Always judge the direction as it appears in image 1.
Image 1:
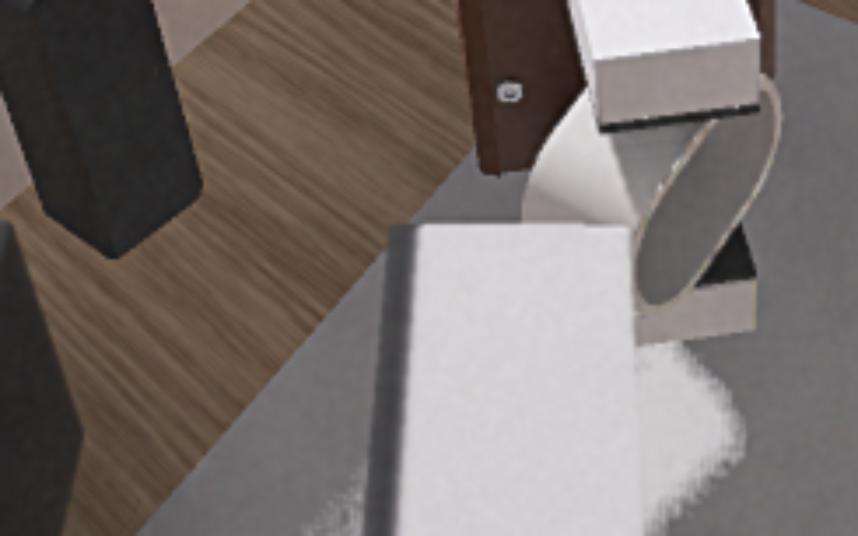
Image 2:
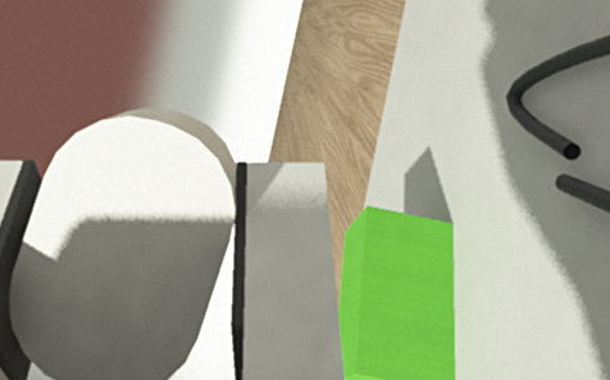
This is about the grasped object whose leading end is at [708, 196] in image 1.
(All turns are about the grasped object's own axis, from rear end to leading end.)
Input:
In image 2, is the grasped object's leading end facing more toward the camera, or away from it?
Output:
Away

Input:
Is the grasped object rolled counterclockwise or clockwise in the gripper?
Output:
Counterclockwise
